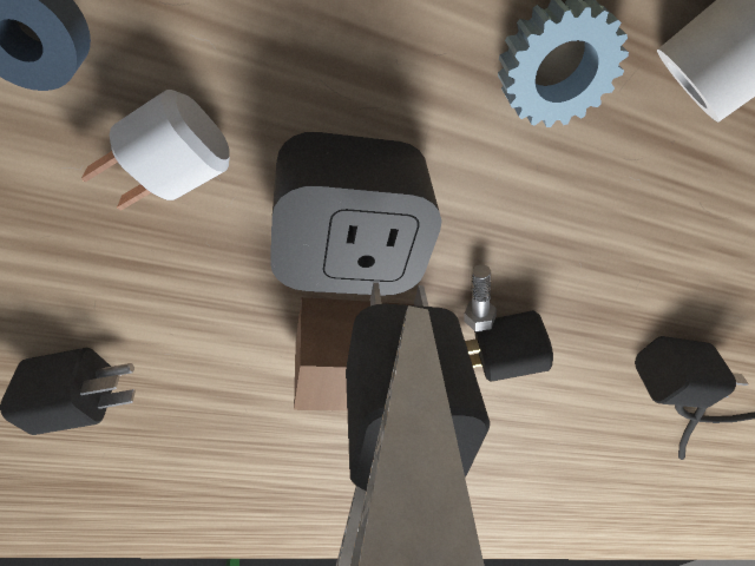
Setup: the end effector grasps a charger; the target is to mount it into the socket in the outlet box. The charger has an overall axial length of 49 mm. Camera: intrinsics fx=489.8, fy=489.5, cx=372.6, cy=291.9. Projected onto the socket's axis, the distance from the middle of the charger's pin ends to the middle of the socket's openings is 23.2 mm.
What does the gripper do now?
Swing the charger's tail end 10 degrees further from the camera, pivoting on its tip. Move the charger 4.9 mm to the left and 1.6 mm nearer to the camera. Then slide it straight in.

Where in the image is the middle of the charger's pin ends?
[393, 305]

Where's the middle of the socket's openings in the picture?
[369, 248]

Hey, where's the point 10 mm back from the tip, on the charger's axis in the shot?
[397, 329]

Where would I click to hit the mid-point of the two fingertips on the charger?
[399, 358]

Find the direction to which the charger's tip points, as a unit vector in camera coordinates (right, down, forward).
[-0.07, -0.63, 0.78]

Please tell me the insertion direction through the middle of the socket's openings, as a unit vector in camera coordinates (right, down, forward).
[-0.08, -0.75, 0.66]

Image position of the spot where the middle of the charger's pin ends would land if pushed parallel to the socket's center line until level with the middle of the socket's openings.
[385, 249]

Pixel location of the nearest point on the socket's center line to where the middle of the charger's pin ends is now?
[375, 304]
